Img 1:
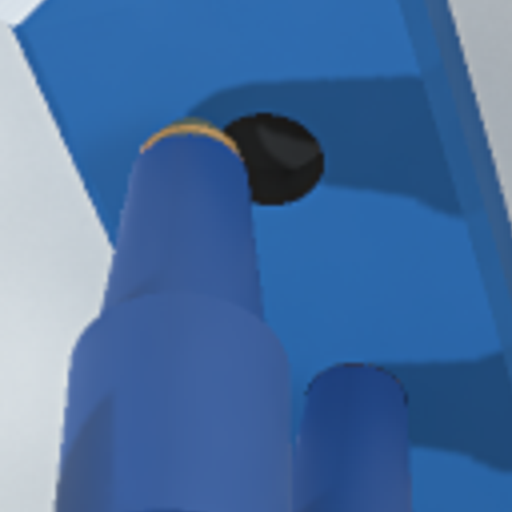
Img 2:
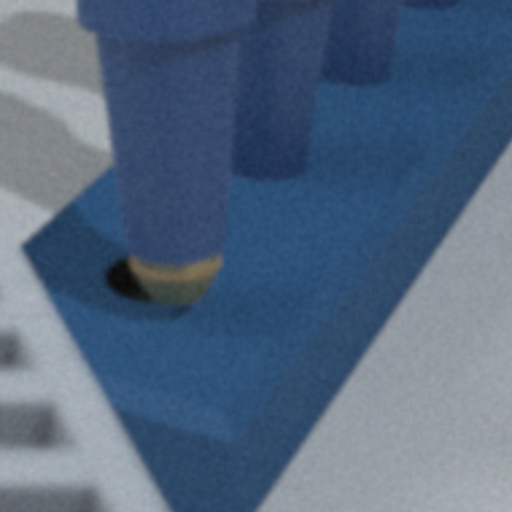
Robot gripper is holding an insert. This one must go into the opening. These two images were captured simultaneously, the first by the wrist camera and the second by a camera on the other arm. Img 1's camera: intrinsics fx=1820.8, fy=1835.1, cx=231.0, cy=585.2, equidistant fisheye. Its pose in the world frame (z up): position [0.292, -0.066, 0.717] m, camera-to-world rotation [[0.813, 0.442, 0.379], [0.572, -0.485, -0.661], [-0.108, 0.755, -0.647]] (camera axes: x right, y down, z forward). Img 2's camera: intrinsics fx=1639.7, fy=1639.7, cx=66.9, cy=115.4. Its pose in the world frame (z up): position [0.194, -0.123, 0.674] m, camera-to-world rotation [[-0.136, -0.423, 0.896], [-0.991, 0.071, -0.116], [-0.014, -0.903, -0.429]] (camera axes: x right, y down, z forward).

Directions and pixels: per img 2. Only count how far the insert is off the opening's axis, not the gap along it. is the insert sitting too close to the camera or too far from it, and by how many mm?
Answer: too close to the camera, 6.7 mm
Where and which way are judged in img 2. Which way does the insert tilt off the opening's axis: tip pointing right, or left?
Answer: right
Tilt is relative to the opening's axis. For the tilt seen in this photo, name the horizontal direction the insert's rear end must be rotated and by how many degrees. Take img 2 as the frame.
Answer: Right, 3°
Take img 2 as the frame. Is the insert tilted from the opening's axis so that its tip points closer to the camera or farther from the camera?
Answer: closer
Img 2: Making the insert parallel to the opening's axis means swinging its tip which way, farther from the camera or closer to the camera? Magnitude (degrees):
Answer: farther, 5°
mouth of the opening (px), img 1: x=267, y=160
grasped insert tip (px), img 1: x=191, y=142
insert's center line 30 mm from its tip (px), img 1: x=179, y=385
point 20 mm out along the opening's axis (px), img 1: x=243, y=306
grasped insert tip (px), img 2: x=177, y=292
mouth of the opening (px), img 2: x=152, y=277
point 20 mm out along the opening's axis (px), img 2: x=154, y=102
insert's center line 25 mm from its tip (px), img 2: x=167, y=53
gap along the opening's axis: 2.3 mm
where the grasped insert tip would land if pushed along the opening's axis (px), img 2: x=177, y=312
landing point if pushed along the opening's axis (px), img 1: x=194, y=127
